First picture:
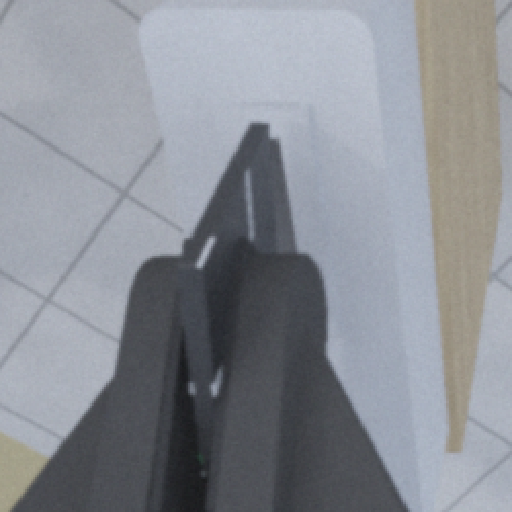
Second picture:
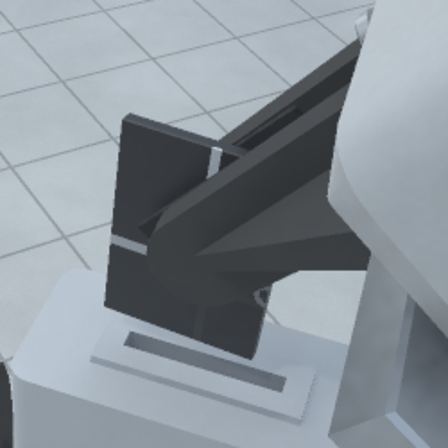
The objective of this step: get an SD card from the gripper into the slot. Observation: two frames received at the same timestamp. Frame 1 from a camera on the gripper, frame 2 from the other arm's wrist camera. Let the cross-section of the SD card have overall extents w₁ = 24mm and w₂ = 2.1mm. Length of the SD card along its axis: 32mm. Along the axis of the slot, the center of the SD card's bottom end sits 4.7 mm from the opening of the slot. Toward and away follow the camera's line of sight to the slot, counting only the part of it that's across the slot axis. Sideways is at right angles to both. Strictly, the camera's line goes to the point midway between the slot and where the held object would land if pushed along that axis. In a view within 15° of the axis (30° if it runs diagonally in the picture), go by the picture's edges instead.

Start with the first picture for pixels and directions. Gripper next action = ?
Swing the SD card's tail end 4° to the left and 3° away from the viewer, pivoting on its leading end. Twist it 5° anticlockwise, as seen from its tail end. Shift the SD card 2.4 mm to the right and 4.1 mm away from the viewer. Then slide it straight in.
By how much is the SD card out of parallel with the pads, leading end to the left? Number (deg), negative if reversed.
5
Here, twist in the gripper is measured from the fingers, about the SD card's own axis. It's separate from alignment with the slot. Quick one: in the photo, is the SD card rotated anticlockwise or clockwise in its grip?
It's rotated clockwise in its grip.
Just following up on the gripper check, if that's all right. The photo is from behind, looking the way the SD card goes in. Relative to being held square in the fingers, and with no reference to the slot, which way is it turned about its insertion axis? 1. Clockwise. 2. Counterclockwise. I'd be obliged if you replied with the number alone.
1
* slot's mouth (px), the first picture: (281,231)
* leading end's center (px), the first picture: (266,215)
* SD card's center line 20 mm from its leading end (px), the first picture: (230,307)
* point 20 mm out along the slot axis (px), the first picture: (232,320)
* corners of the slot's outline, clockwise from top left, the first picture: (251,138), (279,138), (308,314), (283,314)
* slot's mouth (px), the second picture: (204,361)
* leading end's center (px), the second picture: (178,330)
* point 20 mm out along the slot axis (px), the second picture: (222,263)
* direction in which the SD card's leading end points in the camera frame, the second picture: [-0.10, 0.72, 0.69]
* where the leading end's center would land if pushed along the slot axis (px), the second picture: (175,351)
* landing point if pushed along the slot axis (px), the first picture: (277,197)
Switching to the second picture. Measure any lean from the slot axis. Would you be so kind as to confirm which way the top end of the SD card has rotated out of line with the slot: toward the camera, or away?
Away
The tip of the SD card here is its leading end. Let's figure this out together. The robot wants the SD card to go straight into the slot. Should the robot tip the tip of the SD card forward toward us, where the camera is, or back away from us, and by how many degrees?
Back away from us, 5 degrees.
